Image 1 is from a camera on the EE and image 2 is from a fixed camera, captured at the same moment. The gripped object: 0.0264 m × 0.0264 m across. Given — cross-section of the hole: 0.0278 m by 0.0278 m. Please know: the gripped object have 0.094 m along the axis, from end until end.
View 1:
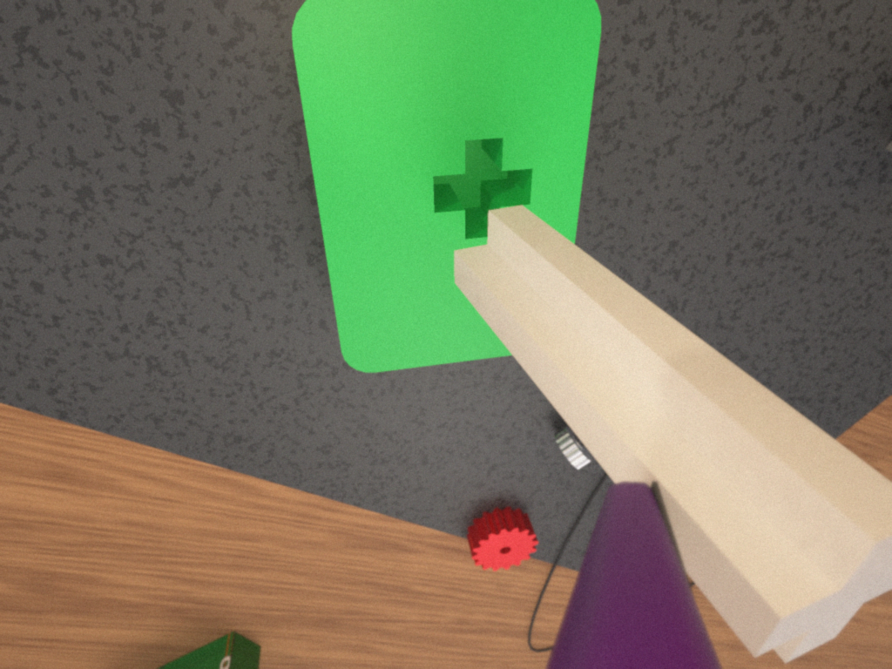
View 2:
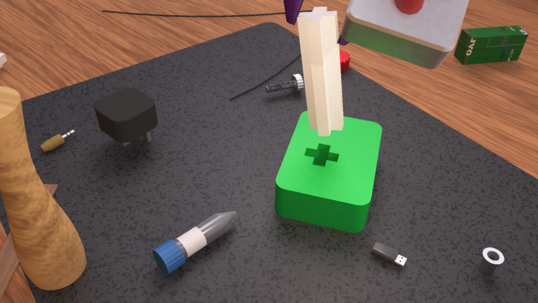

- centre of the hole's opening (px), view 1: (483, 190)
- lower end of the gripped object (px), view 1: (502, 257)
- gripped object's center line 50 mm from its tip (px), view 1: (623, 374)
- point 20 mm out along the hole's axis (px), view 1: (502, 217)
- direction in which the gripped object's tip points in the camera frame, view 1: [-0.36, -0.53, 0.77]
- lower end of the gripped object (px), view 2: (326, 126)
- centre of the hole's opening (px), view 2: (321, 154)
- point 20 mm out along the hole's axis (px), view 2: (324, 135)
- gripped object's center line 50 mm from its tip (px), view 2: (321, 71)
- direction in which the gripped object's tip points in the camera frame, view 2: [0.15, 0.79, 0.60]
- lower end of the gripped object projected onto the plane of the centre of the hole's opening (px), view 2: (324, 147)
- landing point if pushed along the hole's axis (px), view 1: (482, 224)

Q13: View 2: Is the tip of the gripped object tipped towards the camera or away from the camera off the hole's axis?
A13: towards

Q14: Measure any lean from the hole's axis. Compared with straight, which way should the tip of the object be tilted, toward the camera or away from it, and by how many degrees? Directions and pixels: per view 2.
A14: Away from the camera, 2°

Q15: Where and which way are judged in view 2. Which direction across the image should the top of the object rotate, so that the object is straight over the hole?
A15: Right

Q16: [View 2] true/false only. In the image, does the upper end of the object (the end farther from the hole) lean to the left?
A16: true

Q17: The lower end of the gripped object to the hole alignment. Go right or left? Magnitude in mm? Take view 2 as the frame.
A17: left, 1.1 mm

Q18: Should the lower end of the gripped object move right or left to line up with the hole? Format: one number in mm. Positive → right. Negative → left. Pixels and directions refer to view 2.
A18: -1.1

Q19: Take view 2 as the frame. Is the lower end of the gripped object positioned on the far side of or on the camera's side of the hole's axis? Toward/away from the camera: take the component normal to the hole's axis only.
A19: far side

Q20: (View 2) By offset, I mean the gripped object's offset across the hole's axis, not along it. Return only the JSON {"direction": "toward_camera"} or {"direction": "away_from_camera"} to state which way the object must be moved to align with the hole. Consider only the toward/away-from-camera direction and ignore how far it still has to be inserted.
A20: {"direction": "toward_camera"}

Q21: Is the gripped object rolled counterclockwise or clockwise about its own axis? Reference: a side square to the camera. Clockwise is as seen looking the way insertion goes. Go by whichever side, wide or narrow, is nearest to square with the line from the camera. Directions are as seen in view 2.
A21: clockwise

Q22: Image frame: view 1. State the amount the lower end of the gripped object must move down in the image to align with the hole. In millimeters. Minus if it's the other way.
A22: -9.8
